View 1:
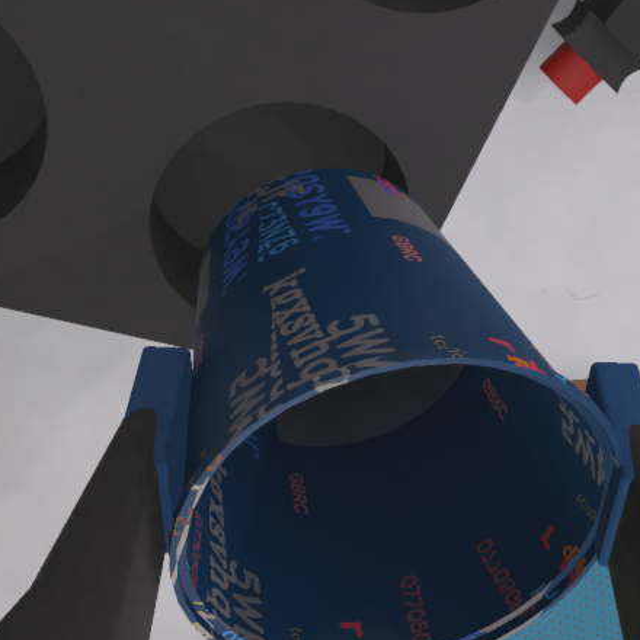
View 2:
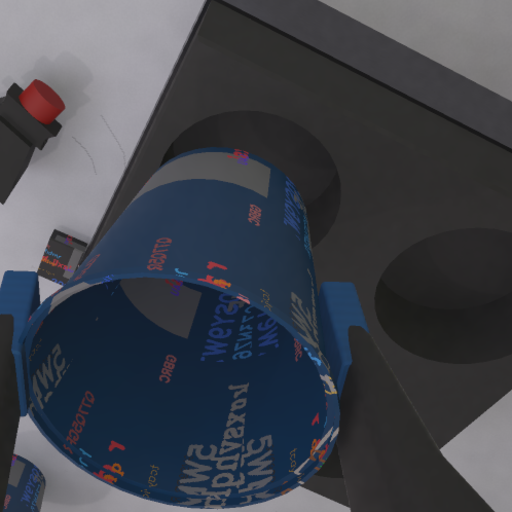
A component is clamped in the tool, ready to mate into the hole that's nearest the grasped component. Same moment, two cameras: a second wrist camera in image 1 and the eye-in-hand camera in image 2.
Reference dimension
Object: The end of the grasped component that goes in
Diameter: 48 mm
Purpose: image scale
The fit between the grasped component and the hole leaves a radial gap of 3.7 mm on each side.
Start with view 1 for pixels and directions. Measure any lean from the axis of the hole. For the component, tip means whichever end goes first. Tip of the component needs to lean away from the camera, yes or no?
Yes

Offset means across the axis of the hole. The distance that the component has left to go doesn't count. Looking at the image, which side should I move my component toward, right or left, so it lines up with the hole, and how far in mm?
Left, 5.0 mm

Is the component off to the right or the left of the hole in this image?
The right

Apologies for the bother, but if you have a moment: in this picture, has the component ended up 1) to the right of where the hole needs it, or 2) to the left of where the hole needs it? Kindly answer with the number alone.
1

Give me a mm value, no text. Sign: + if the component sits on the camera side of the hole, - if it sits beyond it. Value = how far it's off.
-2.3
